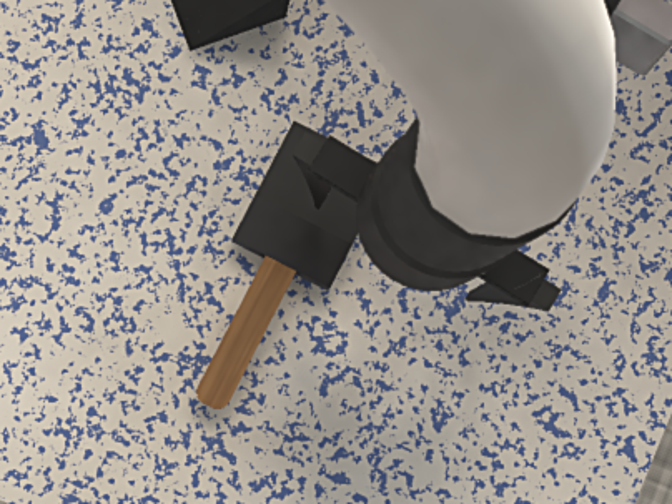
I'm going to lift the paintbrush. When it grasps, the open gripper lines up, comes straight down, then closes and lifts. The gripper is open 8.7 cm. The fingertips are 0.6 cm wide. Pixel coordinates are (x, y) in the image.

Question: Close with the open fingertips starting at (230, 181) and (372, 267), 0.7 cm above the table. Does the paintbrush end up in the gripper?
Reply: Yes.
